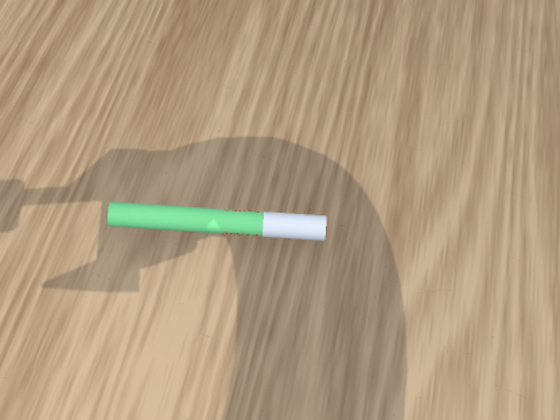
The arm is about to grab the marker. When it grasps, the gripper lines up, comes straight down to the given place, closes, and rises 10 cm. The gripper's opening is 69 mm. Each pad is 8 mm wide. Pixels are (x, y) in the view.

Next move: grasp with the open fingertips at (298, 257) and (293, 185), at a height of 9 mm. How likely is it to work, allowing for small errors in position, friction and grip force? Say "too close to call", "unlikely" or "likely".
too close to call
